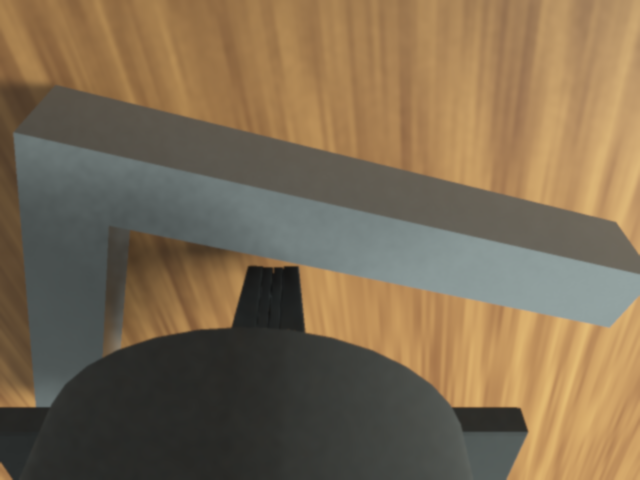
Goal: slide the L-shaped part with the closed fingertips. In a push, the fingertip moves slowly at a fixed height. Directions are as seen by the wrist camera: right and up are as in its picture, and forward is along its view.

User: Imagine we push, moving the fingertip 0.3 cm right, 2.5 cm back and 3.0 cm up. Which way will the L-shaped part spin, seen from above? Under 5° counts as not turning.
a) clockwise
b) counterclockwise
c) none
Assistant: b

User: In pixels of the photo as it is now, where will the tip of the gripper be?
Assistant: (279, 146)

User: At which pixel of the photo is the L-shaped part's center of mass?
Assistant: (232, 263)

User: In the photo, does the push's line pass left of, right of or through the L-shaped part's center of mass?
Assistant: Right of it
